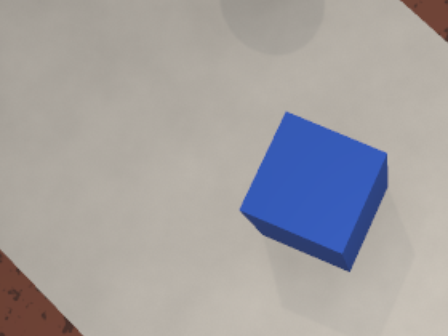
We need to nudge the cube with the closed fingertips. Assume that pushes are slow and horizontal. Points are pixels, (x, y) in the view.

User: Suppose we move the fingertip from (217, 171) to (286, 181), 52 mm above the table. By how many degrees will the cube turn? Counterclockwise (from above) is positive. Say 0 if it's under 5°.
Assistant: 0
